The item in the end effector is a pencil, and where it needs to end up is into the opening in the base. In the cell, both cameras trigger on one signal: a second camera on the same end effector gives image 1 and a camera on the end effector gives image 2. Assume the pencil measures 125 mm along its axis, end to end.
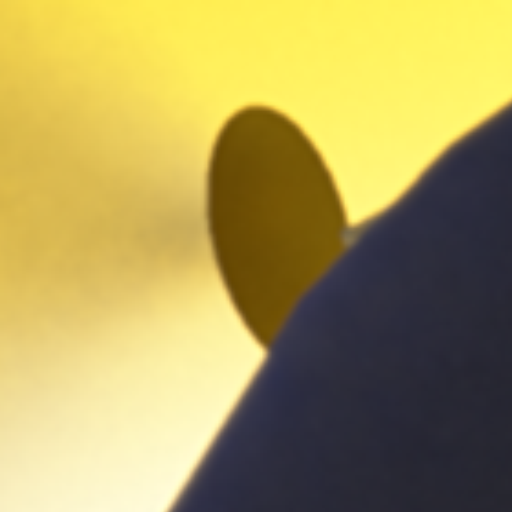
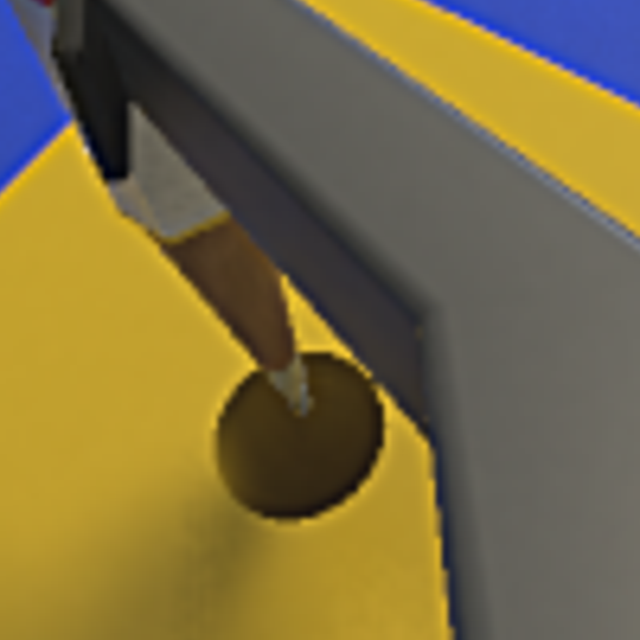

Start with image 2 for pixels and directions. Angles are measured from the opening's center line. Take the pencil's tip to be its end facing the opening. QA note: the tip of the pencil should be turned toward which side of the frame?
Left

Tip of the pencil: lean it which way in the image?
Left

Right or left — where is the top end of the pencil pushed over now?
It is pushed over to the left.

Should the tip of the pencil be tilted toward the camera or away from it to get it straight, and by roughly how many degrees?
Away from the camera, 5.2°

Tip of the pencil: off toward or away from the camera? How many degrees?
Toward, 5.2°

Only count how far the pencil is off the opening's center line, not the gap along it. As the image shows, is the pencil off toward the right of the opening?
Yes

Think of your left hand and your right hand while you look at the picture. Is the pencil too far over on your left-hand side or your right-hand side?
It's too far over on the right-hand side.
